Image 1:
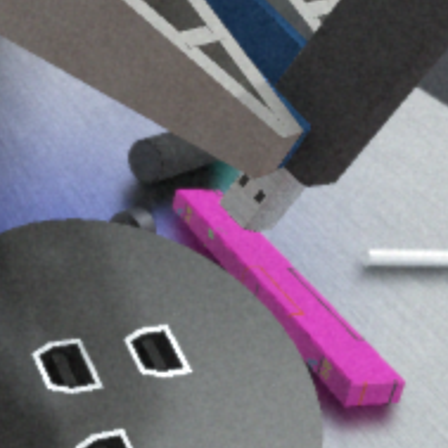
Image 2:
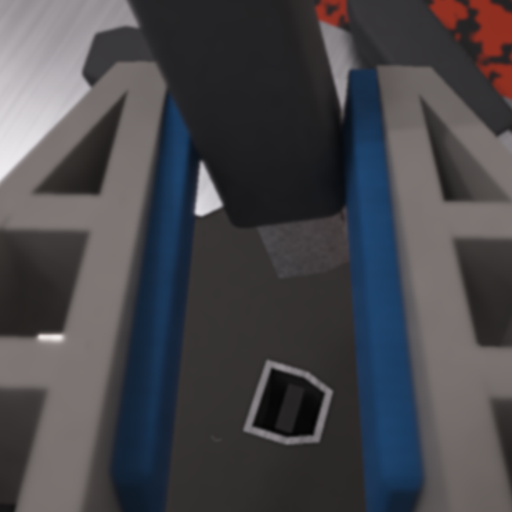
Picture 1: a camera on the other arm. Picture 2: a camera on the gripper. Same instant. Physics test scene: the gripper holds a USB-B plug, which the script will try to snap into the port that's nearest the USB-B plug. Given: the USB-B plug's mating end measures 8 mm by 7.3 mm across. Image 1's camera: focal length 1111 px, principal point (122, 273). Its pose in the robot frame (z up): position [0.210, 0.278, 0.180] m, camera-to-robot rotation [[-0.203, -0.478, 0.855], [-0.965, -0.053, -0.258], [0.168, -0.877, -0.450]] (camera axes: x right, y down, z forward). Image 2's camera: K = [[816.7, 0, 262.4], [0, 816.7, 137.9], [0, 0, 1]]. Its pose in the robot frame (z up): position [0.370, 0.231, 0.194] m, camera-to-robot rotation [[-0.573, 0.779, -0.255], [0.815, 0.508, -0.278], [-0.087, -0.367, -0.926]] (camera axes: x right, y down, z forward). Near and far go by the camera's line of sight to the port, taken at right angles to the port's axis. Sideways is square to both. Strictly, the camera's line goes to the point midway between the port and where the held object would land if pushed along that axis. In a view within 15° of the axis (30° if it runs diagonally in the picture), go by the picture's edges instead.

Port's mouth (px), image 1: (156, 352)
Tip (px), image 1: (241, 214)
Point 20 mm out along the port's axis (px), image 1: (200, 279)
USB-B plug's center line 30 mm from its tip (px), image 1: (366, 58)
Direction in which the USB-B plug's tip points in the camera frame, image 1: [-0.52, 0.70, 0.49]
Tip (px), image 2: (315, 241)
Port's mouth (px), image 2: (290, 405)
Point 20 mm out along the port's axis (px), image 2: (299, 329)
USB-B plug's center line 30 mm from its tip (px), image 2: (233, 6)
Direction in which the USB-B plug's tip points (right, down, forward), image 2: [0.25, 0.66, 0.71]
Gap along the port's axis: 36.4 mm
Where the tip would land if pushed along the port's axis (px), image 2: (295, 400)
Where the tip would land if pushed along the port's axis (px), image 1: (155, 356)

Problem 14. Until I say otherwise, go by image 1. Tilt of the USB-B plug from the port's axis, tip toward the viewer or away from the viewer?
Toward

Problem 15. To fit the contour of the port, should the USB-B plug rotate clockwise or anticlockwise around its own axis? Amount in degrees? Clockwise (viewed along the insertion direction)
Clockwise, 16°

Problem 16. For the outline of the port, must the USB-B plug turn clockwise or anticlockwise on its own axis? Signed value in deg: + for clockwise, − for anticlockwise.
16

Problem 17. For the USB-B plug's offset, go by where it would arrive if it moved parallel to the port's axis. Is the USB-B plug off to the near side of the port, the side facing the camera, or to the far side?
near

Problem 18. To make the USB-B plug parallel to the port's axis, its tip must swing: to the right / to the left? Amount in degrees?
Right, 7°

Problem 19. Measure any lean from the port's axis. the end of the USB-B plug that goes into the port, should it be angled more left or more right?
right
